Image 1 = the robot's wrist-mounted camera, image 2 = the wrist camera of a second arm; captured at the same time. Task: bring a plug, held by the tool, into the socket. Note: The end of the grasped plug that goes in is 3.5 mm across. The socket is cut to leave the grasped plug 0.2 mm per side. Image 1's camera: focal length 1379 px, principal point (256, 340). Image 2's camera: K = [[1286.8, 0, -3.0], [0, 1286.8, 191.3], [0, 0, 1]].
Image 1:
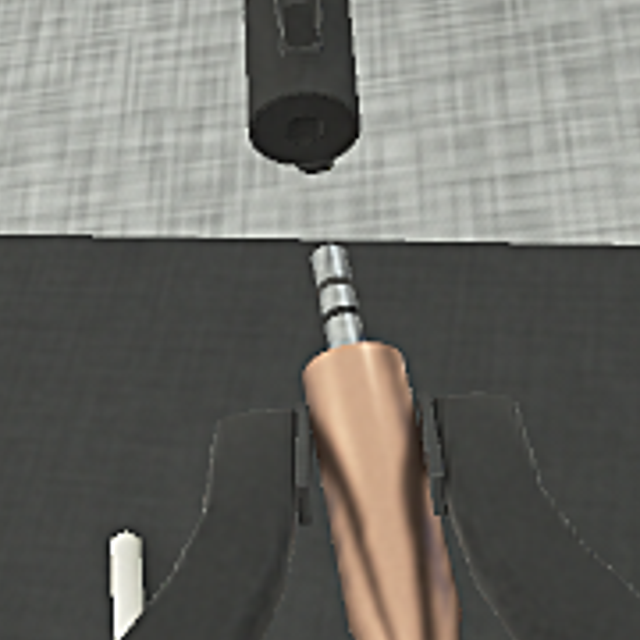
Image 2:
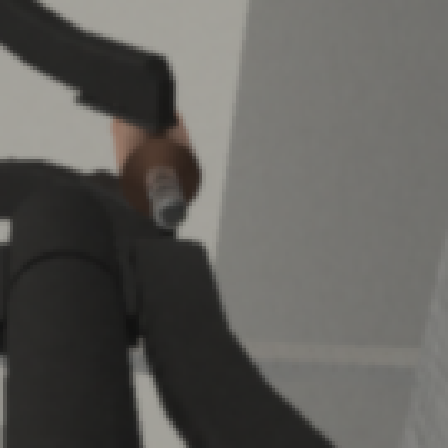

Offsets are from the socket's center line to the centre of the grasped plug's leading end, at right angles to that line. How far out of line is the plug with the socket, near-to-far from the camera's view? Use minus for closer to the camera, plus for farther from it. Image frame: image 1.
+11.9 mm

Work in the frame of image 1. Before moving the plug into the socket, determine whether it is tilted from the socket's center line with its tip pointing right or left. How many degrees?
6.4° left

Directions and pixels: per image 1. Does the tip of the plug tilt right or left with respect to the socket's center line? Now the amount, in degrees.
6.4° left

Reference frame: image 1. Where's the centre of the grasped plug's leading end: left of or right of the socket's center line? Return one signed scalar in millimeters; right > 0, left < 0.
1.5

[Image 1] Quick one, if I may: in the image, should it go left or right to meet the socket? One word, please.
left
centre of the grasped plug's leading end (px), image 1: (327, 251)
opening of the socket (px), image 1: (304, 130)
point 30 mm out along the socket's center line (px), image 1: (321, 403)
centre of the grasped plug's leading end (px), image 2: (171, 214)
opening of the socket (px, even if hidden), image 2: (60, 233)
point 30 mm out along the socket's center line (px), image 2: (55, 131)
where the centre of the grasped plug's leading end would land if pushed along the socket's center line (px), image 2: (176, 237)
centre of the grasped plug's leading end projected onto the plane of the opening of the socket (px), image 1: (324, 206)
